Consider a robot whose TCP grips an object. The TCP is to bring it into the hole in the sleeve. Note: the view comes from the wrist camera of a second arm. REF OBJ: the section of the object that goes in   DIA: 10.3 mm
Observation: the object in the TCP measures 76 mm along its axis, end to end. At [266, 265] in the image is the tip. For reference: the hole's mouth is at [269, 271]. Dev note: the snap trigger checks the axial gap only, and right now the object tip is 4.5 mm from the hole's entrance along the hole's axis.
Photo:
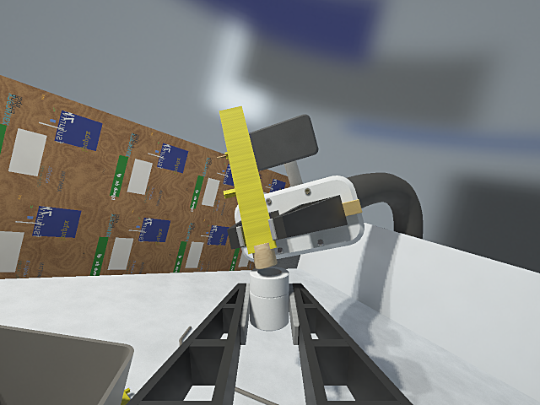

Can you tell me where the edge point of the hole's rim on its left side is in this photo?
[257, 271]
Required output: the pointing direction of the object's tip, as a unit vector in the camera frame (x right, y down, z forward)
[0.23, 0.97, -0.09]
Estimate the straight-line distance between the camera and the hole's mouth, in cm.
12.1 cm
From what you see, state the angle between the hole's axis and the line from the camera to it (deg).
73°
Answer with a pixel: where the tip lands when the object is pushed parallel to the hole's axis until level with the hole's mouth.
[266, 275]
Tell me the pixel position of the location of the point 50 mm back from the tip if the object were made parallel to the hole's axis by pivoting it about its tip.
[266, 157]
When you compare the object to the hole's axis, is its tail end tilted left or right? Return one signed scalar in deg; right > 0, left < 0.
-13
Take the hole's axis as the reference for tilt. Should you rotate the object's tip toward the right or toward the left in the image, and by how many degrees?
Toward the left, 13°
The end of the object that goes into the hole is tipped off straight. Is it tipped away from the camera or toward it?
toward
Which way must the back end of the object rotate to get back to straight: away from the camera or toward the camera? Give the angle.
Toward the camera, 6°
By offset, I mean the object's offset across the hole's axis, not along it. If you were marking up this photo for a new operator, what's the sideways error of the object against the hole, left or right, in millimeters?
Left, 1.4 mm
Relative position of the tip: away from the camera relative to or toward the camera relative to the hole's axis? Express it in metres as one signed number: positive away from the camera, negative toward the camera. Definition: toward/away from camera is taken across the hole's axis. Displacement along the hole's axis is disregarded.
-0.0058
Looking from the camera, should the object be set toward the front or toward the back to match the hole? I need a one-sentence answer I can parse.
It should be set toward the back.
